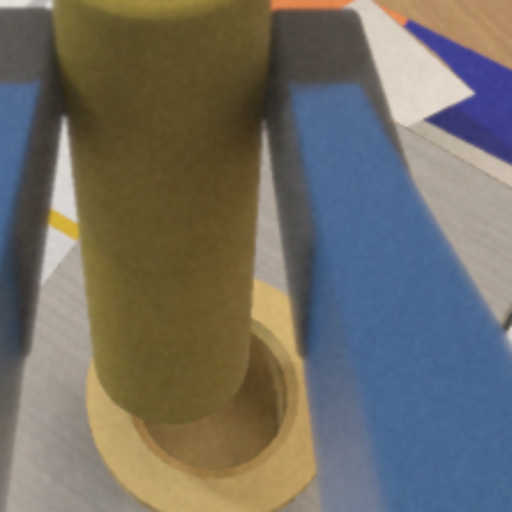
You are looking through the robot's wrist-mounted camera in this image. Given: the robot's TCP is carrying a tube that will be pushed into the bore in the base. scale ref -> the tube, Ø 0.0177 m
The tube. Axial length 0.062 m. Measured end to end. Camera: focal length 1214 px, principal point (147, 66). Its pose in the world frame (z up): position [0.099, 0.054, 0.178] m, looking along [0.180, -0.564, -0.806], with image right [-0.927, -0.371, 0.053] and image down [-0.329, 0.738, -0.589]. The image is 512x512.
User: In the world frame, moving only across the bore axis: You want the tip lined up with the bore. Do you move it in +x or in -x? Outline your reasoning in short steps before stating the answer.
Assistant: Move right ≈ 5.1 mm, along [-0.95, -0.30, 0.06]
Move away from the camera ≈ -1.7 mm, along [0.31, -0.95, 0.10]
x: 5.1 × -0.95 + -1.7 × 0.31 = -5.4 mm
Answer: -x
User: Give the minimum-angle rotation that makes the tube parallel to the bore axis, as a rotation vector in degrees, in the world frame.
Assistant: [-12, -5, 1]
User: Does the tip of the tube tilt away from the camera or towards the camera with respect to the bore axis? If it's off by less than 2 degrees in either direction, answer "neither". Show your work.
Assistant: If it were straight, the tube would be seen about 17° from end-on
It's seen about 30° from end-on
Its back end leans 30 - 17 = 13° away from the camera, so its tip points towards the camera
Answer: towards
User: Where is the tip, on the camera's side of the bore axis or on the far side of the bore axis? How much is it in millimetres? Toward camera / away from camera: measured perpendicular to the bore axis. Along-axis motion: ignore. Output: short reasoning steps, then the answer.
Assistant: Tip at (170, 352), bore at (212, 389)
Gap along the axis ≈ 8.1 mm
Pushed straight in, it lands at (170, 373)
Its miss has a component of 13.9 px away from the camera
Scale that way ≈ 8.35 px/mm
Offset = 13.9 / 8.35 = 1.7 mm
Answer: far side, 1.7 mm
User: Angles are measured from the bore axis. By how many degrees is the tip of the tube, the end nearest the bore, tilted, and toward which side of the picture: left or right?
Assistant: 2° to the right
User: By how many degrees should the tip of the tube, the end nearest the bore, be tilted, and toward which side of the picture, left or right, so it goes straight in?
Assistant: 2° to the left
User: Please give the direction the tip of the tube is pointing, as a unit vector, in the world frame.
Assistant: [-0.12, 0.09, -0.99]
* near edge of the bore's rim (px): (209, 467)
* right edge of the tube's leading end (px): (248, 356)
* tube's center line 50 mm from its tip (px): (163, 42)
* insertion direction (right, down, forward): [0.02, 0.51, 0.86]
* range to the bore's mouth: 14.9 cm
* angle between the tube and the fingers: 72 degrees
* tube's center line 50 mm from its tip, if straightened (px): (171, 156)
